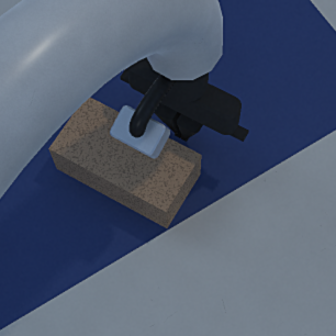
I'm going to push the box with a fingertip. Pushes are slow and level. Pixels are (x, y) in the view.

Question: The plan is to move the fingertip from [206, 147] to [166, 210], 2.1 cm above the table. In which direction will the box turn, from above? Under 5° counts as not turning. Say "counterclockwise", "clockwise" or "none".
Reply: clockwise
